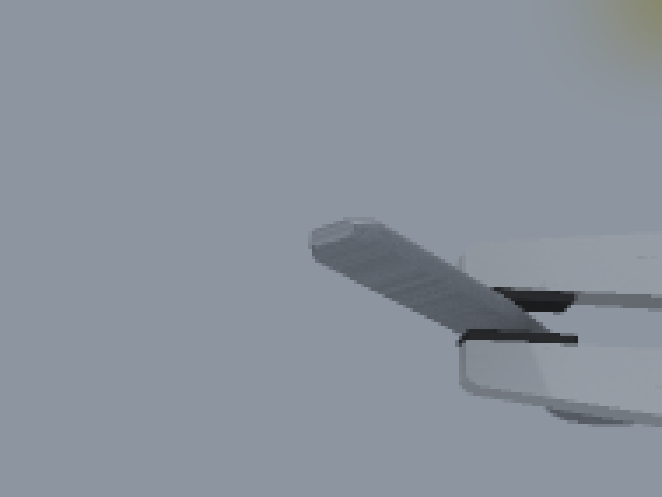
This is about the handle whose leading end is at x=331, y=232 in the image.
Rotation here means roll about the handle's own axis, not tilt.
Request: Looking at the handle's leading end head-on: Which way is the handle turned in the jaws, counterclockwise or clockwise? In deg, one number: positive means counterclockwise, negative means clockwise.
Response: 10.4

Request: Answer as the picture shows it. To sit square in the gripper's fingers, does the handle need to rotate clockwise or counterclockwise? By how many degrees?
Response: 10.4° clockwise
